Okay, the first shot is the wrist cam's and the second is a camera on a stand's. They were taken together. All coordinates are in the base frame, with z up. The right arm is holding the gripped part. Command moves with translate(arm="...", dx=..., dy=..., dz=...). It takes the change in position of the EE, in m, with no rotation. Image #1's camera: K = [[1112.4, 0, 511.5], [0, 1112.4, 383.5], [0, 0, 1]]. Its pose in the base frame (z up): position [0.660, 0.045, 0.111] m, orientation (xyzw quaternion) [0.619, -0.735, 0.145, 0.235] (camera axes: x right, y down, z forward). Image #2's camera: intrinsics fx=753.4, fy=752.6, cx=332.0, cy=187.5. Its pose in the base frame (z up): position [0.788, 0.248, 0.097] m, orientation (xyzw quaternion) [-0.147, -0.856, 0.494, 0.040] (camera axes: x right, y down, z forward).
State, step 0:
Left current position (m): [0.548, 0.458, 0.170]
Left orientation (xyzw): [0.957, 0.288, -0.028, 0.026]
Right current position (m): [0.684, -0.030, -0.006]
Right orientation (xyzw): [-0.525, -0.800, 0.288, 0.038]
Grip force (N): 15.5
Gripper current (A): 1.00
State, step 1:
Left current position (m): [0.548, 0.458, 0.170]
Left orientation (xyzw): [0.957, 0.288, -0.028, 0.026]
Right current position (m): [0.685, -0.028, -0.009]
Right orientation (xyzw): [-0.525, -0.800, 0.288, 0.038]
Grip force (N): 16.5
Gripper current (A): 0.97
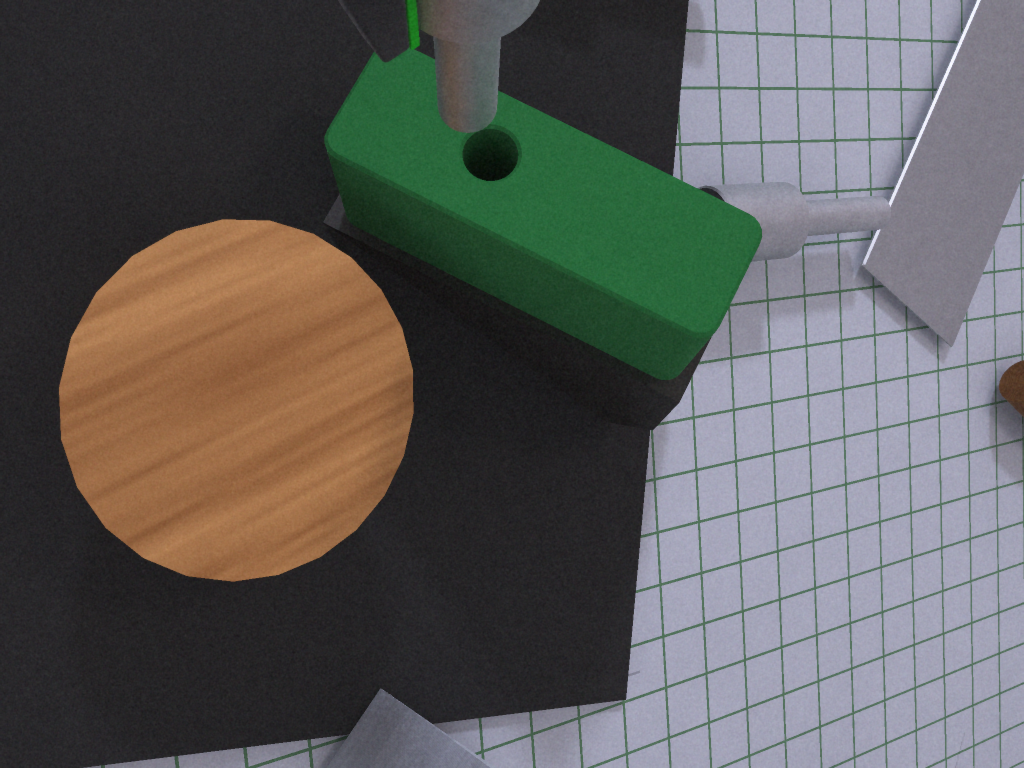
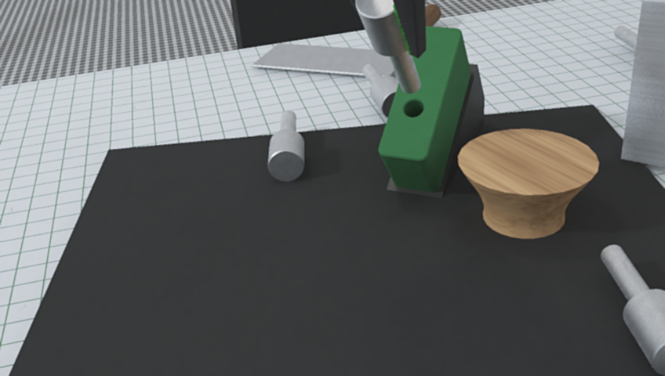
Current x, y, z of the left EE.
[0.548, 0.458, 0.170]

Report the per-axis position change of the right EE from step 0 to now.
[0.001, 0.002, -0.003]

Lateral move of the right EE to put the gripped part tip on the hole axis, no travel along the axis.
translate(arm="right", dx=0.002, dy=-0.004, dz=0.001)

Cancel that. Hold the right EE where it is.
translate(arm="right", dx=0.000, dy=0.000, dz=0.000)
